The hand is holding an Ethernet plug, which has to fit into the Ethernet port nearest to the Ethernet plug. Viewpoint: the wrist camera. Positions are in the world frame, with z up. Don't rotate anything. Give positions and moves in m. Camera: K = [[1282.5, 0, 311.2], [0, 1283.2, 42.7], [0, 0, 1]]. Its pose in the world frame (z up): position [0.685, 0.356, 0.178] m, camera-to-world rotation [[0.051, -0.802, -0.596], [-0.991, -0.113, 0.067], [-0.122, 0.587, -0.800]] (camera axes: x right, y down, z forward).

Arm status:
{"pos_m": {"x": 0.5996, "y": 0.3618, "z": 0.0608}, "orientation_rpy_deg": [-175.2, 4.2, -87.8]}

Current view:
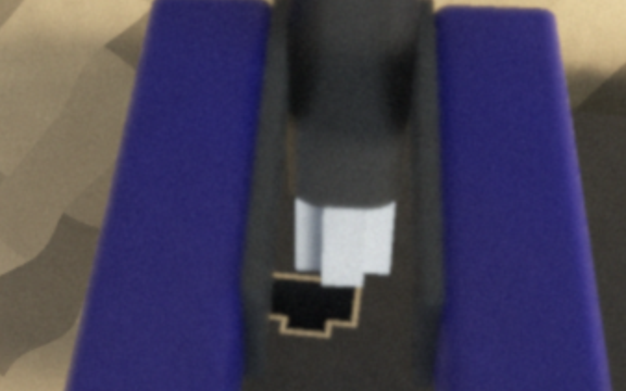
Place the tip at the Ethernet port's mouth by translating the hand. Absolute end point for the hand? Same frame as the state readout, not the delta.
{"x": 0.5868, "y": 0.3657, "z": 0.0578}
